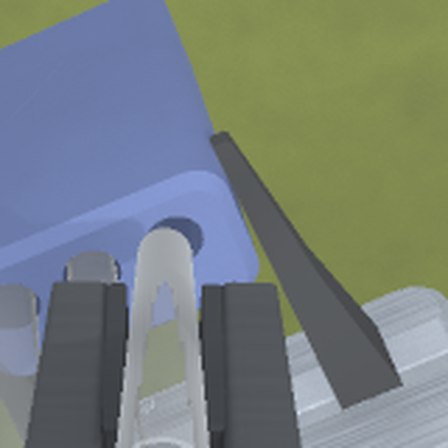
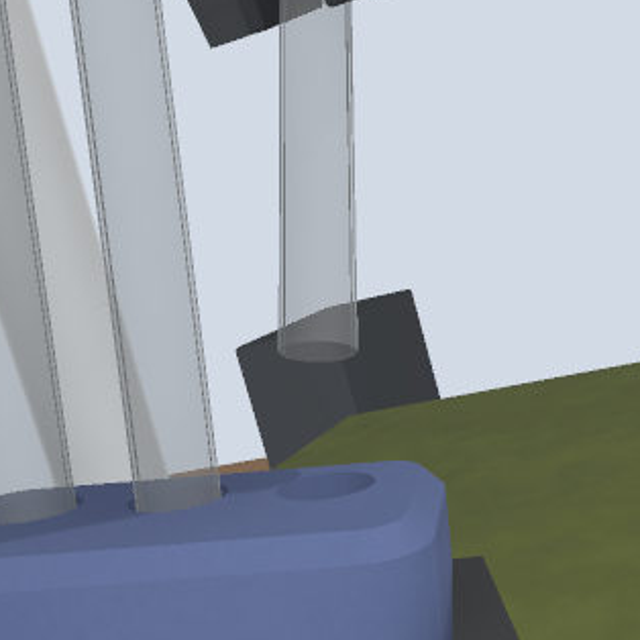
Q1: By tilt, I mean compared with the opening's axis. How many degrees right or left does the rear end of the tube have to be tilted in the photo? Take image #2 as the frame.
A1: 5.5° left.
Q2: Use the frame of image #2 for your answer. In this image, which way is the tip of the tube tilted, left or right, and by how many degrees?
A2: Left, 5.5 degrees
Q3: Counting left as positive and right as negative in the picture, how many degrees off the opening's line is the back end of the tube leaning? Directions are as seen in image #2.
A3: -5.5°
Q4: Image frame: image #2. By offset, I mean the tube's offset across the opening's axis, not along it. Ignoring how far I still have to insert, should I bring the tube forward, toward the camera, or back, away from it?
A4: I should bring it forward.
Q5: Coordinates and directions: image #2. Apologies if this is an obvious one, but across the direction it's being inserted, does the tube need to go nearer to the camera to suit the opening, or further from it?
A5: nearer
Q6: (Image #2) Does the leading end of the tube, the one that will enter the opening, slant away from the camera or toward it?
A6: toward
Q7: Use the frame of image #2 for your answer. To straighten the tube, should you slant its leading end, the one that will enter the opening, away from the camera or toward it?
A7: away
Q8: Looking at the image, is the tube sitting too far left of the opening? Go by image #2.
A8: No
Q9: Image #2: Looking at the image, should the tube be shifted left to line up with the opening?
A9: Yes
